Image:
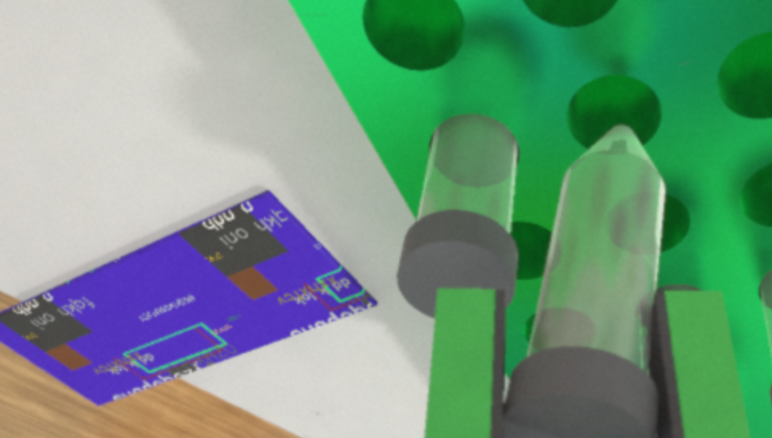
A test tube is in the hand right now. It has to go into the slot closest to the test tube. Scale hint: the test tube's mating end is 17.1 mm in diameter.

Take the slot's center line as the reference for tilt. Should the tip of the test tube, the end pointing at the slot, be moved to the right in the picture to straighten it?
No
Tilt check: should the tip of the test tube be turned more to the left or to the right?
left
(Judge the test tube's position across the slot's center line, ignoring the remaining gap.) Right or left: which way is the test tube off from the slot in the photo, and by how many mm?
Right, 1 mm
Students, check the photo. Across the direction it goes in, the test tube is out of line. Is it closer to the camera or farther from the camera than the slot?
Closer
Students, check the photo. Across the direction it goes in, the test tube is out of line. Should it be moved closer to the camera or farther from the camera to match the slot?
Farther
